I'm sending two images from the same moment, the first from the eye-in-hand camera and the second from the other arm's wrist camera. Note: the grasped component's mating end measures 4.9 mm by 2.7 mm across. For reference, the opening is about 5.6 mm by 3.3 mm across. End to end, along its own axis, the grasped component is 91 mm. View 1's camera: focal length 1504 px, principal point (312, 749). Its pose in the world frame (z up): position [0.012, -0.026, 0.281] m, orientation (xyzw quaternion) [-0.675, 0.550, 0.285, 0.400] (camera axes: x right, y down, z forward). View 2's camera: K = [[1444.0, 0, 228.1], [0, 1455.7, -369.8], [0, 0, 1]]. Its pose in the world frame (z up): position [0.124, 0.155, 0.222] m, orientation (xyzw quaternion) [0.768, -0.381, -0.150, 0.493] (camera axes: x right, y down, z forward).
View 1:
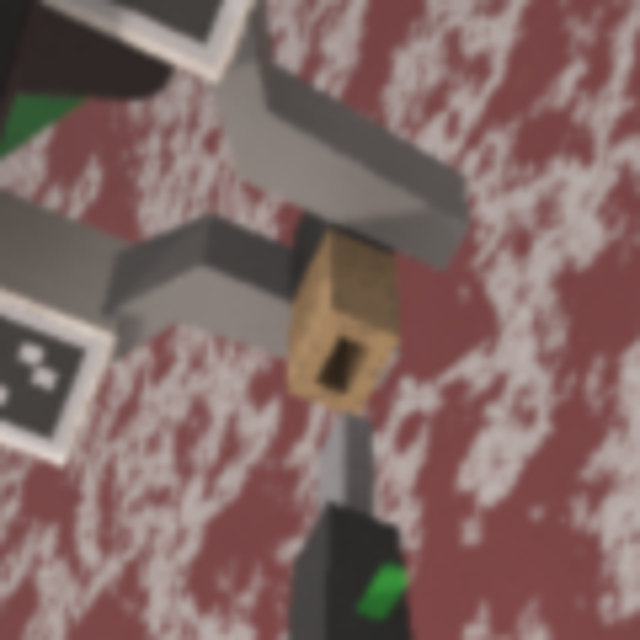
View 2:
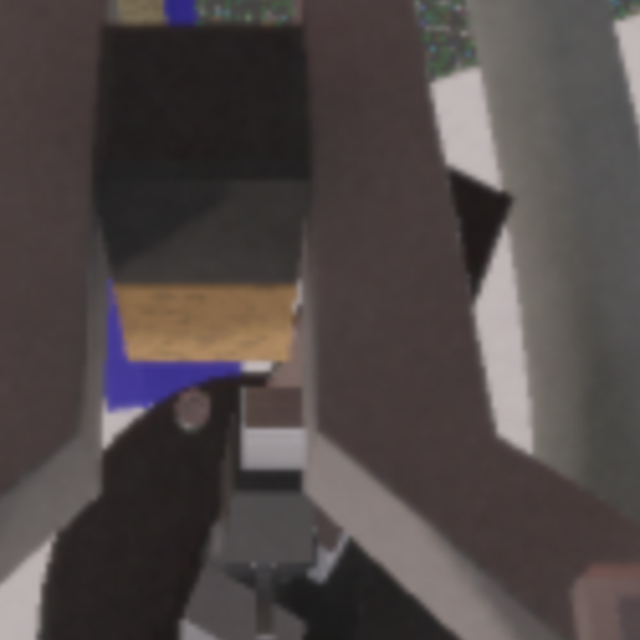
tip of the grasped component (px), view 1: (345, 437)
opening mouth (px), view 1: (343, 365)
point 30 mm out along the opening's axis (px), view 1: (345, 580)
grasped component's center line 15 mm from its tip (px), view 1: (346, 558)
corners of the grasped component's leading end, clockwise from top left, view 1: (343, 408), (373, 420), (347, 466), (317, 455)
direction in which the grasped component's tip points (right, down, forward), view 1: [0.01, -0.73, 0.69]
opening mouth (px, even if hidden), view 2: (208, 295)
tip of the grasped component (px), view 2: (279, 408)
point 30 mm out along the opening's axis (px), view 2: (213, 411)
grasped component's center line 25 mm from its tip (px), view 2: (270, 479)
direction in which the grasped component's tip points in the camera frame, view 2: [0.00, -0.64, -0.77]
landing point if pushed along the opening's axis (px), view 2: (287, 334)
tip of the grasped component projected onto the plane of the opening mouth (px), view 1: (343, 315)
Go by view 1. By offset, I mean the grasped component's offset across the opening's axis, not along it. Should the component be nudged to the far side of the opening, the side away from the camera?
Yes
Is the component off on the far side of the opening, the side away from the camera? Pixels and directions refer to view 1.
No
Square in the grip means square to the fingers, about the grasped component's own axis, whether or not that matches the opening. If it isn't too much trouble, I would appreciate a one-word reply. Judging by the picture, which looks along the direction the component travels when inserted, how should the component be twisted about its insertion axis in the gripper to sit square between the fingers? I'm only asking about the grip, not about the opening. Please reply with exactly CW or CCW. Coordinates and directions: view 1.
CCW
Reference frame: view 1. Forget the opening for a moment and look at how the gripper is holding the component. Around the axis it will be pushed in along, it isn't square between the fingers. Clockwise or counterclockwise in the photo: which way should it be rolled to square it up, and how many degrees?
counterclockwise, 26.7 degrees
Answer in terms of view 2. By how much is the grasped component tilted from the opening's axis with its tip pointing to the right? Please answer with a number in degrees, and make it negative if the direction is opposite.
0.1
